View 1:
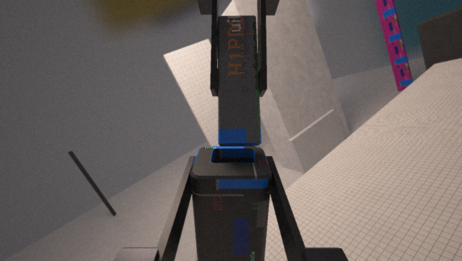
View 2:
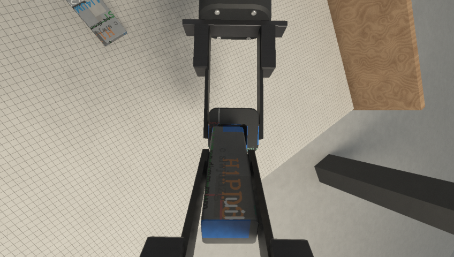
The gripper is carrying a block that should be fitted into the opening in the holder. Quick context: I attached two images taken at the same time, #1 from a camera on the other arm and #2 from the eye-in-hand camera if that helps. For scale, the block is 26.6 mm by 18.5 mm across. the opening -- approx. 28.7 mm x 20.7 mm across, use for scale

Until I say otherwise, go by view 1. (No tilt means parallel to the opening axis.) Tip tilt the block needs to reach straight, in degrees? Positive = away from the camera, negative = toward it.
+30.2°

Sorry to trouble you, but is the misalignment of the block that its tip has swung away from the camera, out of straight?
No

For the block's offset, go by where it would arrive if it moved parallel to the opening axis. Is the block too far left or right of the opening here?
right

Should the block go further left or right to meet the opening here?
left

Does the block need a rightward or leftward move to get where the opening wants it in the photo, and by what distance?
Leftward, 4 mm

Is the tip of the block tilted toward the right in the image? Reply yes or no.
yes
